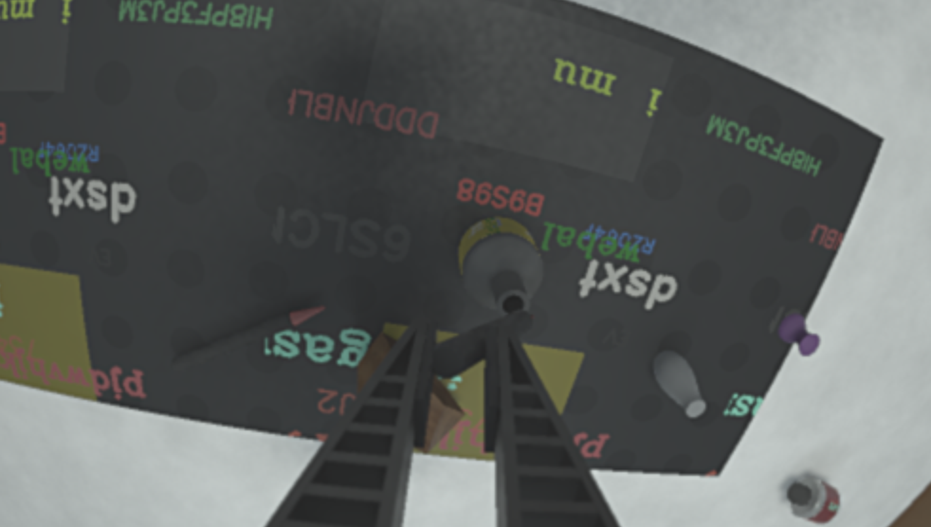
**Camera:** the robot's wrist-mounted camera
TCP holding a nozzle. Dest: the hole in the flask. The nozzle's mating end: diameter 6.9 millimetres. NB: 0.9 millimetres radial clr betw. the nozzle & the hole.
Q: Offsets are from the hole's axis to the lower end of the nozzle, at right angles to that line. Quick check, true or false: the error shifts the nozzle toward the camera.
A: False
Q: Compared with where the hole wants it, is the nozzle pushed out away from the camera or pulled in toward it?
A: Pushed out
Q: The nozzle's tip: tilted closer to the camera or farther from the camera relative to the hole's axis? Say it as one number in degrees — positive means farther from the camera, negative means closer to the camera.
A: 29
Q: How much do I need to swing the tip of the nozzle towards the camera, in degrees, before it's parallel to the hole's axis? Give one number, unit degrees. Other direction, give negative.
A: 29
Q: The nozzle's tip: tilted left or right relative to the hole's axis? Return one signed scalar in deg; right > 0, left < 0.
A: 13
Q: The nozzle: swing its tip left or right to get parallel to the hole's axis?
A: Left
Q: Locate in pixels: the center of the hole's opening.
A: [513, 304]
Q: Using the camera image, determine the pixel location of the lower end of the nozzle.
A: [531, 316]
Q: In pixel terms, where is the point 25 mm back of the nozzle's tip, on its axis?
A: [517, 324]
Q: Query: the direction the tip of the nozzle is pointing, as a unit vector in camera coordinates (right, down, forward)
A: [0.24, -0.14, 0.96]
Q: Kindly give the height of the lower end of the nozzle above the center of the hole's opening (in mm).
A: 8.7
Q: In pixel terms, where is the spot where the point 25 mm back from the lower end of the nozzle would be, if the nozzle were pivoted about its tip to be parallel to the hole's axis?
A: [544, 351]
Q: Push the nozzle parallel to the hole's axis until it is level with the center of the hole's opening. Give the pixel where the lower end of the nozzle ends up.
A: [527, 306]
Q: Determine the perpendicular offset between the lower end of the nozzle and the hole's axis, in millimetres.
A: 5.8
